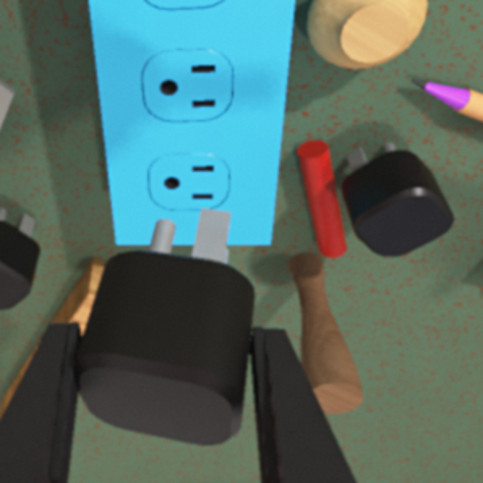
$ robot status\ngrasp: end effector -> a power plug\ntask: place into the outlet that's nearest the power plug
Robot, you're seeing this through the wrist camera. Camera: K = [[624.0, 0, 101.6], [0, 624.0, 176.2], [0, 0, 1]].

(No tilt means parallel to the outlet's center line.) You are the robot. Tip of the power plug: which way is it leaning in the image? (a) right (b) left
a

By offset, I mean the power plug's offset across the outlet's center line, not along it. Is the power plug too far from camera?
No

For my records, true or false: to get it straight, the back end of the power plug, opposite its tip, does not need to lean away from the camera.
True

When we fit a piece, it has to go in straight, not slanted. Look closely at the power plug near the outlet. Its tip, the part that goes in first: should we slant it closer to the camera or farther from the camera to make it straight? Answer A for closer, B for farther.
B
